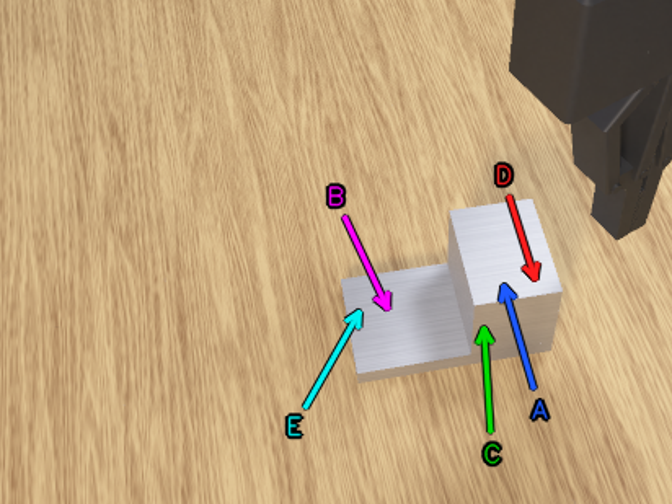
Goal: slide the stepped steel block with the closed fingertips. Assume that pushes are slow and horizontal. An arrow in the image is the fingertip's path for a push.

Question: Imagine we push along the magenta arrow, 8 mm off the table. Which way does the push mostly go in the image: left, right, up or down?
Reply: down

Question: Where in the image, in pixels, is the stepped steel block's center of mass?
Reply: [481, 289]

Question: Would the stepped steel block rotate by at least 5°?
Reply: Yes.
